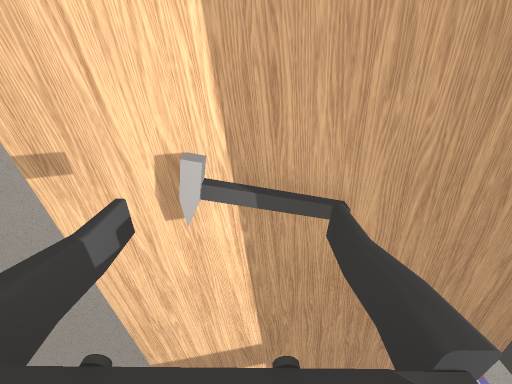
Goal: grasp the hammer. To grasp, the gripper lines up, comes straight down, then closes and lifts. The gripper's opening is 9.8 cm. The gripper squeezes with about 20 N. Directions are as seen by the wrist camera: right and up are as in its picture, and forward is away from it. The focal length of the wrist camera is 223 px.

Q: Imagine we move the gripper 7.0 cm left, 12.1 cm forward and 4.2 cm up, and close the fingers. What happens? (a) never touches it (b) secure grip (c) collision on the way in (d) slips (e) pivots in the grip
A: b

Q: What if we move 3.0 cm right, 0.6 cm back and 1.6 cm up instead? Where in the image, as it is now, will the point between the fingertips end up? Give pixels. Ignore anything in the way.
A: [293, 186]

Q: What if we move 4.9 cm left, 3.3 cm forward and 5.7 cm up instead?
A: [160, 123]

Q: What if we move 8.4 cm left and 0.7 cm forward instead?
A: [71, 217]

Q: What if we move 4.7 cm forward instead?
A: [238, 210]

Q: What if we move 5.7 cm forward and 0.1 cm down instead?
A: [239, 211]

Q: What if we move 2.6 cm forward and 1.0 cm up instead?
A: [235, 197]

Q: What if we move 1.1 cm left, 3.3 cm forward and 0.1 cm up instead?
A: [219, 211]
